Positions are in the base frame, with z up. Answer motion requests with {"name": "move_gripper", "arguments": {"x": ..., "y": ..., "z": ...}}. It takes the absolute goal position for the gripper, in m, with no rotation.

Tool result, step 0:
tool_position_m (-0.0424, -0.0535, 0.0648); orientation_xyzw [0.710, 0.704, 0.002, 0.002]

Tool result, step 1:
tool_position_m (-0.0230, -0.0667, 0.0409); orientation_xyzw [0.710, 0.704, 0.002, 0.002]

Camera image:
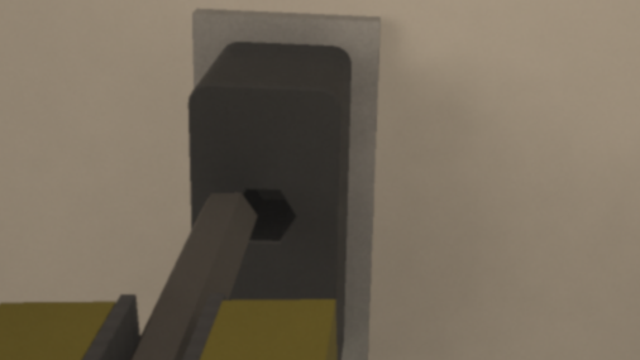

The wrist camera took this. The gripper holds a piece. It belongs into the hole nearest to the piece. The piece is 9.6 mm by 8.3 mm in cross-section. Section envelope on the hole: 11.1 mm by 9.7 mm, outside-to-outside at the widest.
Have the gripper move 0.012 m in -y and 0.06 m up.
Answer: {"name": "move_gripper", "arguments": {"x": -0.0230, "y": -0.0787, "z": 0.1009}}
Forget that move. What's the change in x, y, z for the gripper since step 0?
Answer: (0.0194, -0.0132, -0.0239)
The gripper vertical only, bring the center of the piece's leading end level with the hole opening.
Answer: {"name": "move_gripper", "arguments": {"x": -0.0230, "y": -0.0667, "z": 0.0353}}
